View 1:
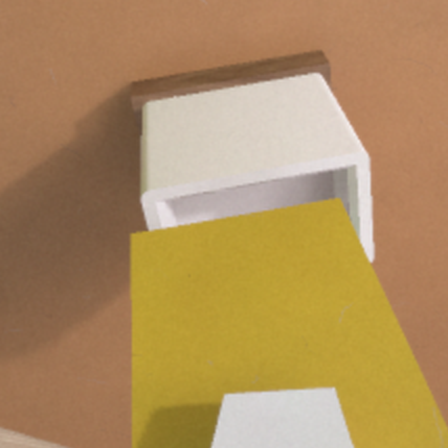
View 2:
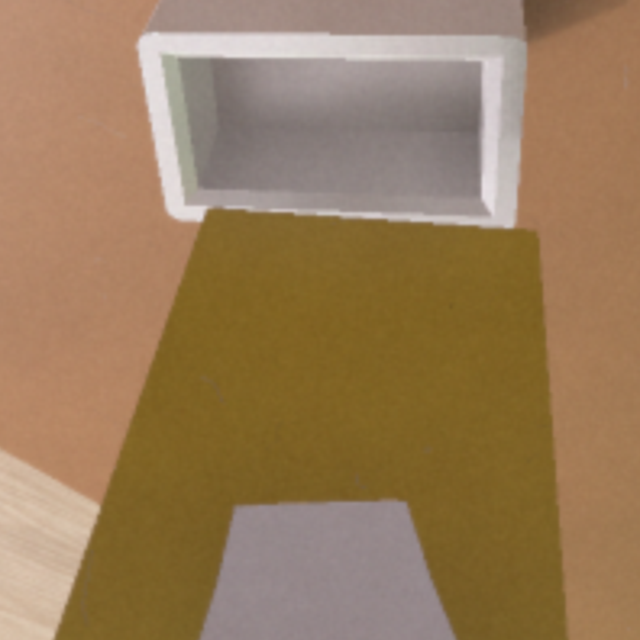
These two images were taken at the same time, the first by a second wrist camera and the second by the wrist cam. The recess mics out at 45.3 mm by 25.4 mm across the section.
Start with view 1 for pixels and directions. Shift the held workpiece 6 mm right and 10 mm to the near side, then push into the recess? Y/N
No. That move goes the wrong way. Shift the held workpiece 6 mm right and 10 mm to the far side. Then guide it straight in.

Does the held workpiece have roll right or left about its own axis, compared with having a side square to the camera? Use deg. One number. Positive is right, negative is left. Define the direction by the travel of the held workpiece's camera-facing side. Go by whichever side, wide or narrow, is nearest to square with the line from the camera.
4

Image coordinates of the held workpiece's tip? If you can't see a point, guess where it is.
(242, 257)

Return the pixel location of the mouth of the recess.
(264, 230)

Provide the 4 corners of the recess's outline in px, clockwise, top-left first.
(165, 206), (349, 172), (354, 252), (183, 285)

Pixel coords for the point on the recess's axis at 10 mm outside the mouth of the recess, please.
(270, 255)

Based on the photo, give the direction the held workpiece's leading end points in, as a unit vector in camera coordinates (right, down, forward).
[-0.16, -0.49, 0.85]

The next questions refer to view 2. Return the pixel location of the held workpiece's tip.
(368, 282)

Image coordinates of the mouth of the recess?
(331, 136)

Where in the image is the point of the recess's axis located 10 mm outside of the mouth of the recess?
(324, 177)

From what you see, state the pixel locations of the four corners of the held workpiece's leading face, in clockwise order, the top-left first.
(213, 208), (532, 230), (518, 353), (225, 327)

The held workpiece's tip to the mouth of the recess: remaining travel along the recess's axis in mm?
20 mm

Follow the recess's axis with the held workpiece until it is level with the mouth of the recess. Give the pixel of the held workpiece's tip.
(378, 189)

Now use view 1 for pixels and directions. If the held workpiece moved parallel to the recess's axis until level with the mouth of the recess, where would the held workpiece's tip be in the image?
(231, 203)
